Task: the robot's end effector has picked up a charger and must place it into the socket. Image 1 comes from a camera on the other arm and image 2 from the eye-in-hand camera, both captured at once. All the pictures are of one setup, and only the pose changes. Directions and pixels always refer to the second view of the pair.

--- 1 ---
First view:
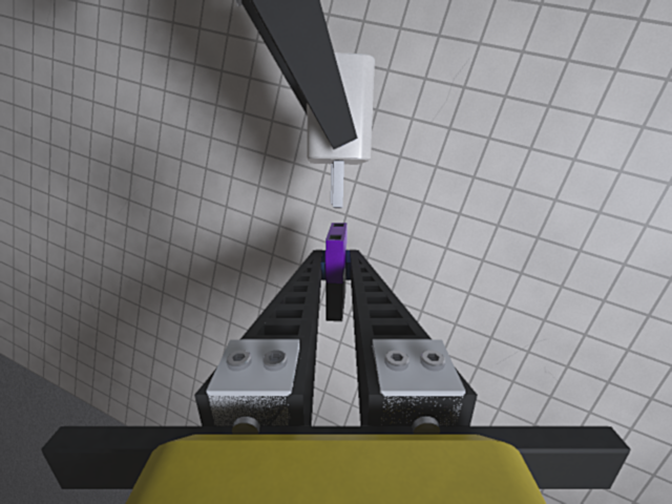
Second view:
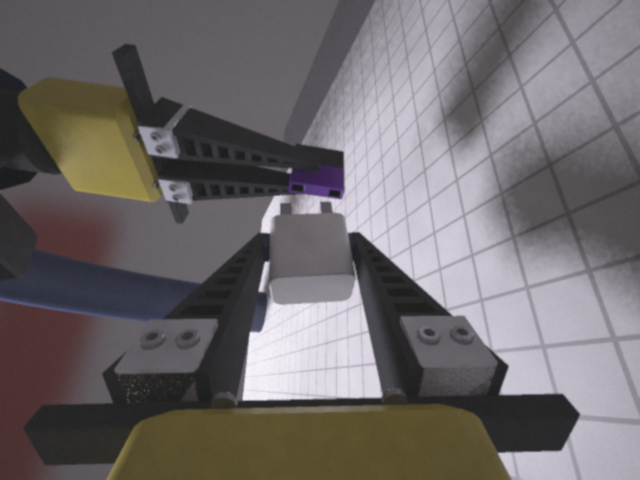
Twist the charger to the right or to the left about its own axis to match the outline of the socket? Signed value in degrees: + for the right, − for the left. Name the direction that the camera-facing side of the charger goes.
7

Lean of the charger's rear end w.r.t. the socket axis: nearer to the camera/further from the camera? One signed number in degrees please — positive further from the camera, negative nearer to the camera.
1

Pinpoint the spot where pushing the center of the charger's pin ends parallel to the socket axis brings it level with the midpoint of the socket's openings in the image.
(307, 189)

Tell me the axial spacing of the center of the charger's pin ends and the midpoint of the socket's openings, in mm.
12.9 mm

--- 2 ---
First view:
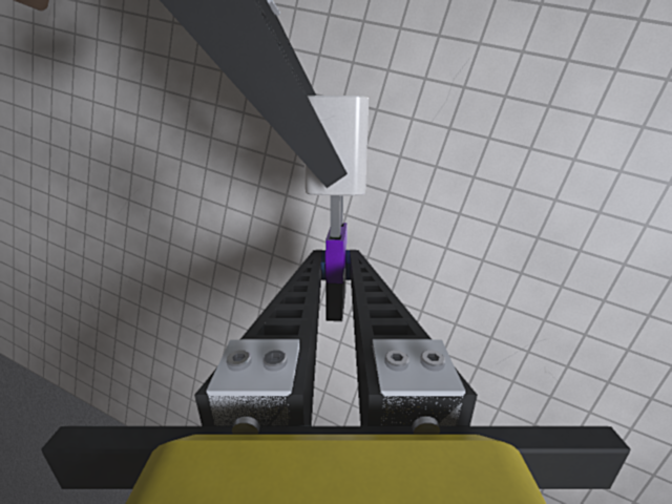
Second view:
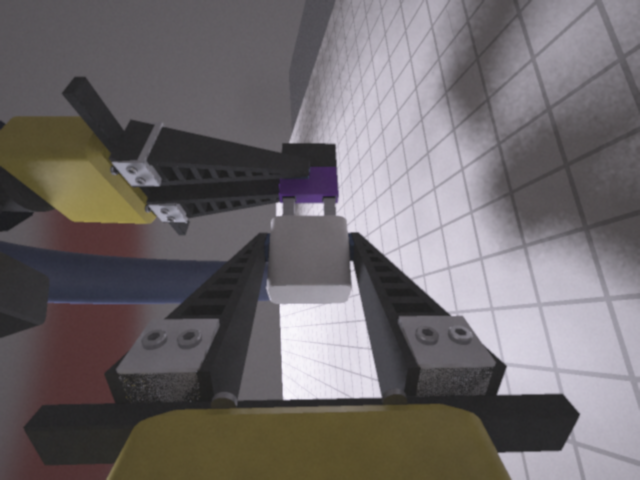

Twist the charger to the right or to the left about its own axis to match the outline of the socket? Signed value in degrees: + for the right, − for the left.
0

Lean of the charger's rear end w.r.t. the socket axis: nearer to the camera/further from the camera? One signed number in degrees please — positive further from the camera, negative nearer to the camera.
0

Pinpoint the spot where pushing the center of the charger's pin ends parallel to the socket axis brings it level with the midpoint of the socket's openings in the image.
(309, 198)

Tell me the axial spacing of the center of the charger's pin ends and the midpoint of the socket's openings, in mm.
0.7 mm

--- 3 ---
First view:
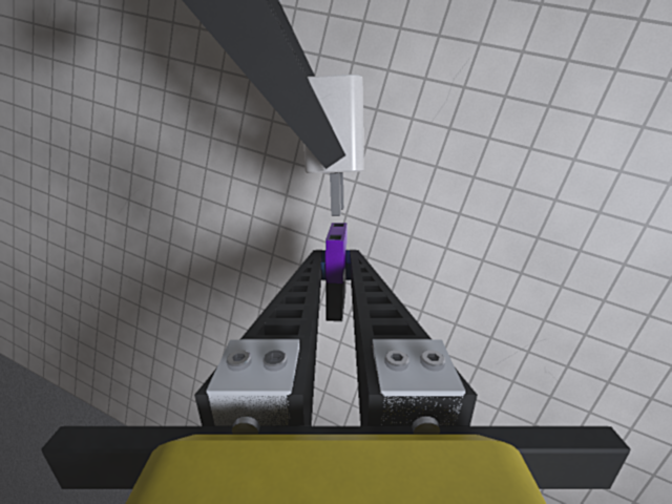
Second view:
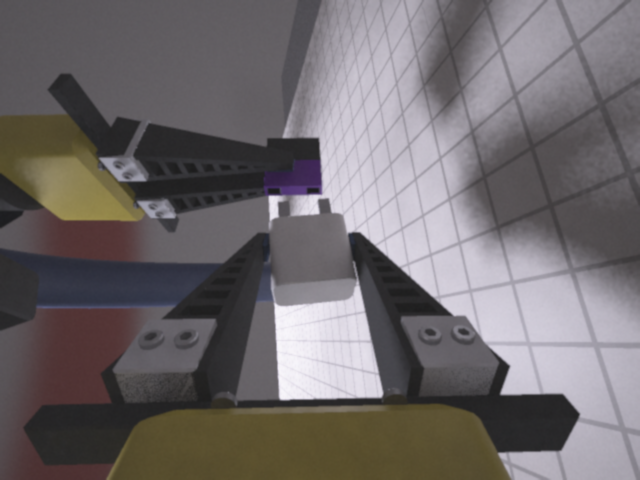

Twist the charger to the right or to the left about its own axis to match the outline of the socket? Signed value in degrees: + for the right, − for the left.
-1

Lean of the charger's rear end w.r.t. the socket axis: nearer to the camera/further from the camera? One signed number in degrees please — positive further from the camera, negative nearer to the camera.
-3

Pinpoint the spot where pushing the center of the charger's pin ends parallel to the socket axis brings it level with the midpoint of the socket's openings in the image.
(303, 190)

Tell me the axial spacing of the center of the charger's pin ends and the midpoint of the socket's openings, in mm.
7.7 mm

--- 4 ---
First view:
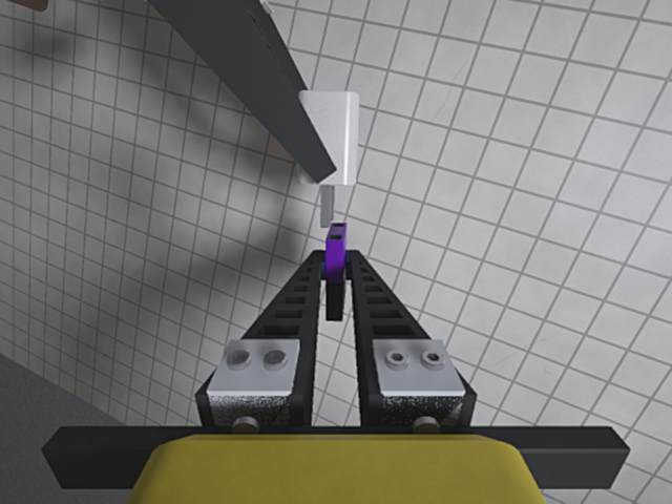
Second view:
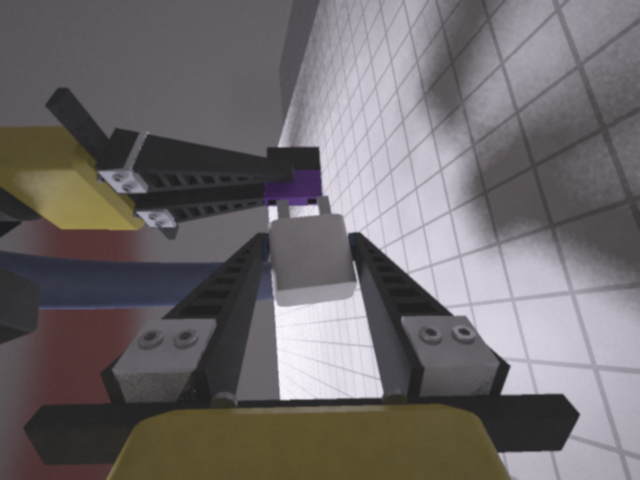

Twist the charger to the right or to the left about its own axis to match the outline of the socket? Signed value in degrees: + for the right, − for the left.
0

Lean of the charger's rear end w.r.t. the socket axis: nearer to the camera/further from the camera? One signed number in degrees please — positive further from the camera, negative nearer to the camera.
1

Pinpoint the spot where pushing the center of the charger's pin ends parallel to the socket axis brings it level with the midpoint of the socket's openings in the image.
(302, 196)

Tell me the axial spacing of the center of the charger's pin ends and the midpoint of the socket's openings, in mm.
2.3 mm

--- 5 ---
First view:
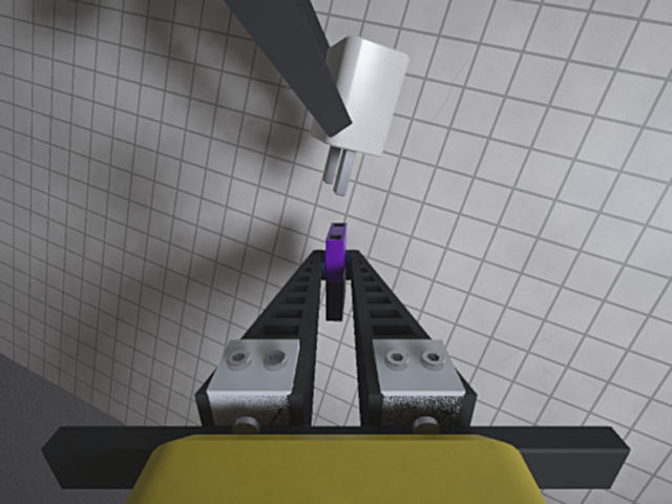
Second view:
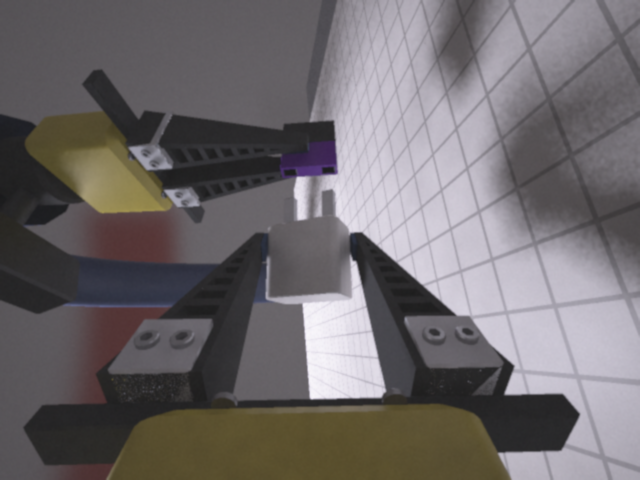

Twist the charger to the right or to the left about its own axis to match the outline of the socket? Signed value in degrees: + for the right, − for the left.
19

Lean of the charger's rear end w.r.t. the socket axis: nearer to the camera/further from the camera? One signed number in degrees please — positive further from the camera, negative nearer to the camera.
14

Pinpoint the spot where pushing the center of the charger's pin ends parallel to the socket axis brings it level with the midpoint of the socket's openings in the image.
(309, 168)

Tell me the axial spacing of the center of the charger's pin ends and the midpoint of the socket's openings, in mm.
19.8 mm

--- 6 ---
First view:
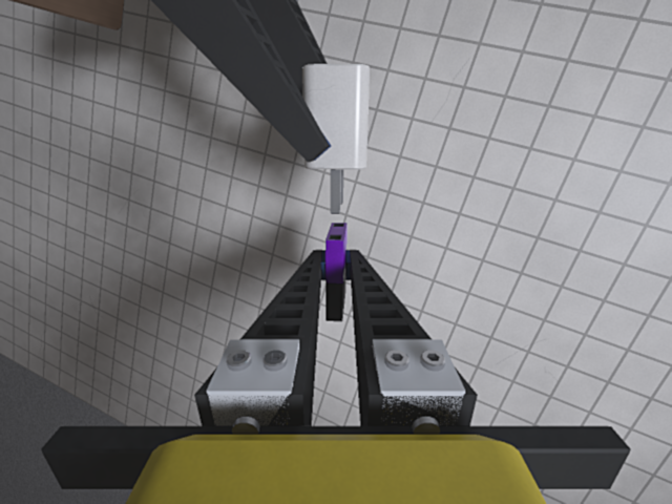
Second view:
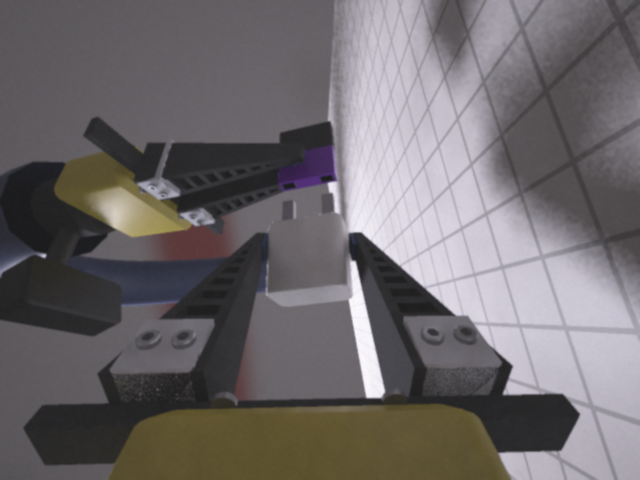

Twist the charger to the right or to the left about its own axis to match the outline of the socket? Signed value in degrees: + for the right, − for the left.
0

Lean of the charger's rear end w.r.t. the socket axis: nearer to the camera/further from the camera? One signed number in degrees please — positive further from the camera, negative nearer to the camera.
0

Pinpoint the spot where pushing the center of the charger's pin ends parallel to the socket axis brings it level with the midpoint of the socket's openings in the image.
(307, 182)

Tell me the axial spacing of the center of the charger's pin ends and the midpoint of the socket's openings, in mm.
10.9 mm
